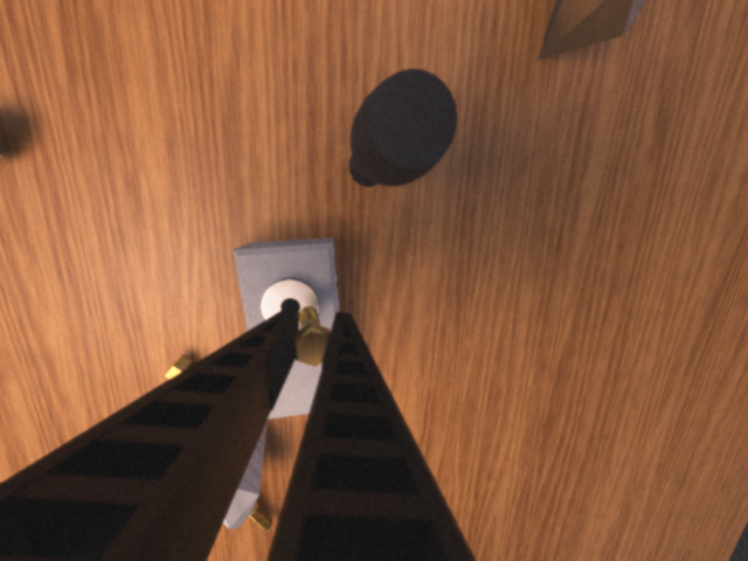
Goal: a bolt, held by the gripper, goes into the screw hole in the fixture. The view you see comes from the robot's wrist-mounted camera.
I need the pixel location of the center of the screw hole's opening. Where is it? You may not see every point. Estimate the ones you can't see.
(290, 307)

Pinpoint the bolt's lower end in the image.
(308, 314)

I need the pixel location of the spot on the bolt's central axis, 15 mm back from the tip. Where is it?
(311, 330)

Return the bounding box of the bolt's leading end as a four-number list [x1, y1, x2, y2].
[299, 305, 317, 322]

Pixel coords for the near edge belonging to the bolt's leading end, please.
(311, 306)

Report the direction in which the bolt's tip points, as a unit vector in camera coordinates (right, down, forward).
[-0.26, -0.20, 0.94]

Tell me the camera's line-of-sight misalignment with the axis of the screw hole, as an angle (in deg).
21.4

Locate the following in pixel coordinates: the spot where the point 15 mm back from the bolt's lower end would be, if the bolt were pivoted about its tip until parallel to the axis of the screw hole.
(304, 333)

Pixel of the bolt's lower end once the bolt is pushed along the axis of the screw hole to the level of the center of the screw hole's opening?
(309, 308)

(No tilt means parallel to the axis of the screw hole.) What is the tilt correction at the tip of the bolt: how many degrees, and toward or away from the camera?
5.1° toward the camera

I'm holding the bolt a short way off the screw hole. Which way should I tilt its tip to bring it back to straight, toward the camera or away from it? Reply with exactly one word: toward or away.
toward
